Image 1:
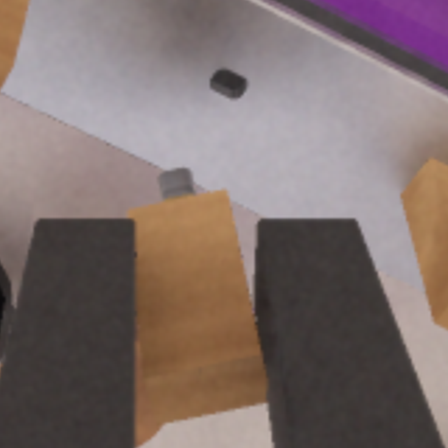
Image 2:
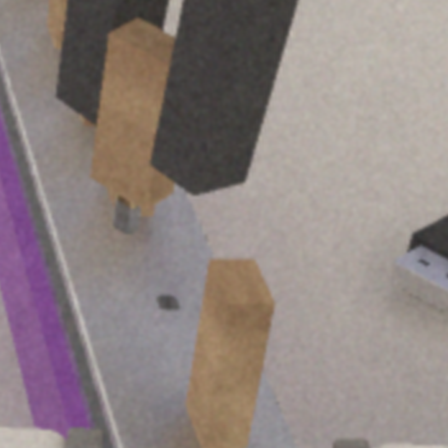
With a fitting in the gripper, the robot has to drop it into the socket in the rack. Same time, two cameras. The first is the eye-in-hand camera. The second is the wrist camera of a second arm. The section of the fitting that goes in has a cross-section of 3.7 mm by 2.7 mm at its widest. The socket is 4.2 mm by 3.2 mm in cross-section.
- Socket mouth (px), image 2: (168, 302)
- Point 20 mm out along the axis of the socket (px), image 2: (186, 182)
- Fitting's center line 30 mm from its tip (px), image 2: (153, 43)
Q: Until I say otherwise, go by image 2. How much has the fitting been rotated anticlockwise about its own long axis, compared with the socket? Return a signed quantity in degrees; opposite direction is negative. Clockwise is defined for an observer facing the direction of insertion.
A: 41
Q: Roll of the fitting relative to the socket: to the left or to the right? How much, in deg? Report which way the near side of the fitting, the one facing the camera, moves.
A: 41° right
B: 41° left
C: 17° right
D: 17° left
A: A
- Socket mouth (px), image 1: (228, 84)
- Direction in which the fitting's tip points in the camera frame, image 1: [-0.07, -0.56, 0.82]
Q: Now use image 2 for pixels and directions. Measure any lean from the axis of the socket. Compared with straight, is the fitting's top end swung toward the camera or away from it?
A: The top end is swung toward the camera.
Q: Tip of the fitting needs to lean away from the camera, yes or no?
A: No
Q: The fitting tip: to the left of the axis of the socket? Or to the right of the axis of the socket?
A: Left
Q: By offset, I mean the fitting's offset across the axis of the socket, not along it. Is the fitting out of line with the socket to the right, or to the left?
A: left
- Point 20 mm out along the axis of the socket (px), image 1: (235, 184)
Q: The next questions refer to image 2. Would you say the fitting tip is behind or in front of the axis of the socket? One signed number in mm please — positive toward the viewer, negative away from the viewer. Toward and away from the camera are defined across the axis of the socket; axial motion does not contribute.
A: -0.5
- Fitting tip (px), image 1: (175, 178)
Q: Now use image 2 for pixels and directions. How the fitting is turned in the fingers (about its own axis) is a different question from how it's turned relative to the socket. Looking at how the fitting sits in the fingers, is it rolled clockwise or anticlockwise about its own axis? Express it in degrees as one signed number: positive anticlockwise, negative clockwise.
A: 12
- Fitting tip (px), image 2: (124, 227)
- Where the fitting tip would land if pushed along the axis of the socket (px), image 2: (116, 294)
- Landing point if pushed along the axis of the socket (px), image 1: (176, 122)
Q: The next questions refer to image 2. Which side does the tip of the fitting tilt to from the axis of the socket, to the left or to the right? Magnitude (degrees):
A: Left, 2°
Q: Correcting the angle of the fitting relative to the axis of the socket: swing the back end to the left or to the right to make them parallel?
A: Left
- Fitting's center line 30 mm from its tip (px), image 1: (208, 388)
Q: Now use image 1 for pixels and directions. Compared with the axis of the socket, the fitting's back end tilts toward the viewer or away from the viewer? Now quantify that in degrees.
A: Away, 4°
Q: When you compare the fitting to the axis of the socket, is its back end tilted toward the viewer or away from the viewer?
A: Away
